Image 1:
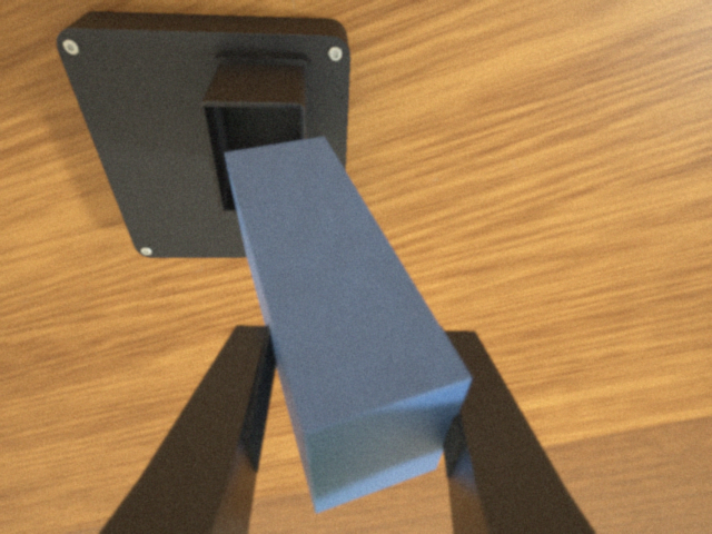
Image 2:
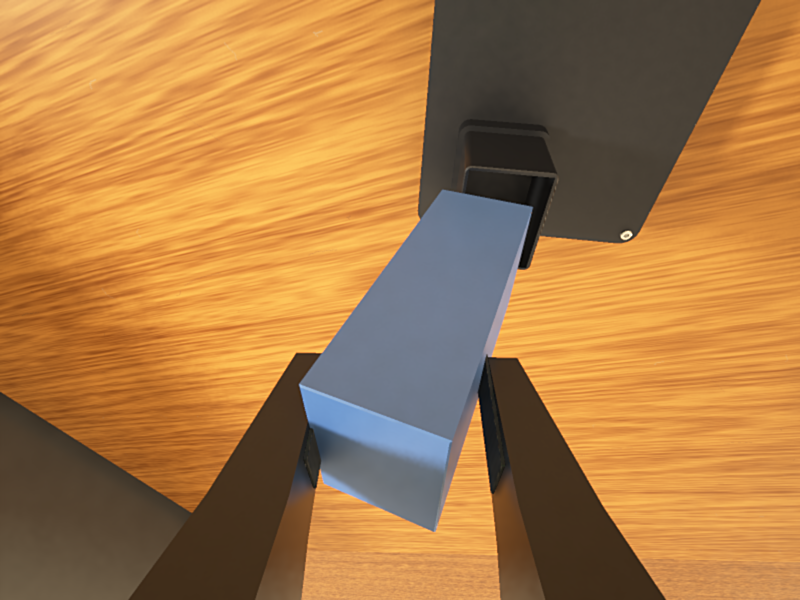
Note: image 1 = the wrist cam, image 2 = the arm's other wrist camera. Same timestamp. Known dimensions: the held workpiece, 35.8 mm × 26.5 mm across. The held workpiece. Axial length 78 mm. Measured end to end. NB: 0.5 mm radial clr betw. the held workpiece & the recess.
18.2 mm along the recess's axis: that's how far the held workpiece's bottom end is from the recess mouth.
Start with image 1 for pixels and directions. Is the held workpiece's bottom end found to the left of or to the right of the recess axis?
Right
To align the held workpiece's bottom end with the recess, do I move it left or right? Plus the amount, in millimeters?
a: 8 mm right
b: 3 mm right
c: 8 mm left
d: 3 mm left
c
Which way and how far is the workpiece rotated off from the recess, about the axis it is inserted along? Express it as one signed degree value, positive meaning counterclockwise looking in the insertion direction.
+2°
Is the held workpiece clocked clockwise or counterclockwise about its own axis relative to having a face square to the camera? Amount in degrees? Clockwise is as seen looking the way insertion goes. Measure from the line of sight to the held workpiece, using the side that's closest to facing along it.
Clockwise, 12°
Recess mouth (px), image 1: (258, 163)
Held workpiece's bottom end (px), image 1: (282, 199)
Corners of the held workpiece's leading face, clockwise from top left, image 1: (224, 152), (324, 135), (327, 236), (246, 254)
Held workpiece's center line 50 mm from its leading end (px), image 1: (335, 332)
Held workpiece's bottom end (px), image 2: (477, 249)
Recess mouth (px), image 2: (499, 223)
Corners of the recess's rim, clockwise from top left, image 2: (469, 170), (555, 177), (526, 268), (453, 261)
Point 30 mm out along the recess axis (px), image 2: (506, 277)
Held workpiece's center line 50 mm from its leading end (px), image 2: (424, 361)
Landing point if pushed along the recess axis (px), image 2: (476, 218)
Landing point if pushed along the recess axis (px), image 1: (285, 166)
